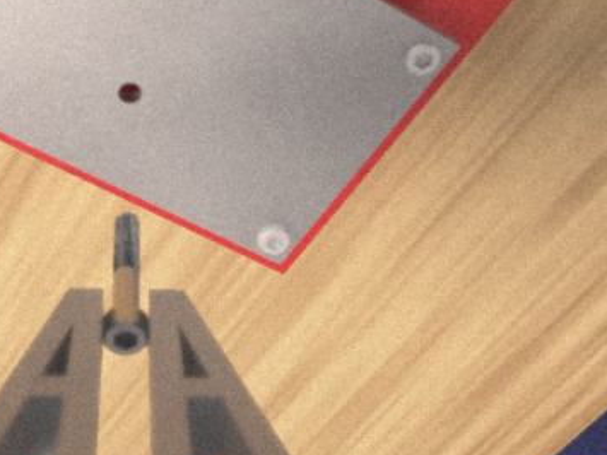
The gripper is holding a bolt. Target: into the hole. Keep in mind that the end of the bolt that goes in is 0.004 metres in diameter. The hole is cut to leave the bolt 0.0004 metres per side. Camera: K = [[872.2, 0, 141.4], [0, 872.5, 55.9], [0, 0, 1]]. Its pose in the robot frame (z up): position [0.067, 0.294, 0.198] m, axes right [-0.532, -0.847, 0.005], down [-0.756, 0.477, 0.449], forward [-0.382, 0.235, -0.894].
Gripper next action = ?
It's lined up and straight, so guide it straight in.
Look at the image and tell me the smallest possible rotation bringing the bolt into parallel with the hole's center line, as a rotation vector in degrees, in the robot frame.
[0, 0, 0]
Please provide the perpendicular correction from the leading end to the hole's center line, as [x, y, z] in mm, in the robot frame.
[-0.1, -0.1, 0.0]
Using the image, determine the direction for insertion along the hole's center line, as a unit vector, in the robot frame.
[0.00, 0.00, -1.00]
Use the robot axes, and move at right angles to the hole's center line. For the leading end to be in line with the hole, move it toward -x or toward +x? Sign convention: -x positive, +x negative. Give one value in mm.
0.1
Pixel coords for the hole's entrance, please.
(130, 93)
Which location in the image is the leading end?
(126, 221)
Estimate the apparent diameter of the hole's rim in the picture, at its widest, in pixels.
24 px
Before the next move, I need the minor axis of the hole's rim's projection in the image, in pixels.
21 px
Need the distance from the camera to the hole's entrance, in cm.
17.2 cm
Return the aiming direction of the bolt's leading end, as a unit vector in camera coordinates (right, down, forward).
[-0.01, -0.45, 0.89]
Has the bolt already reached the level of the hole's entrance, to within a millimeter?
No
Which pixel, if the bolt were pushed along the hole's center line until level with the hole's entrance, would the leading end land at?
(129, 92)
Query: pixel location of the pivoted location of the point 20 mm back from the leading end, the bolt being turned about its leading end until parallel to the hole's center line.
(125, 313)
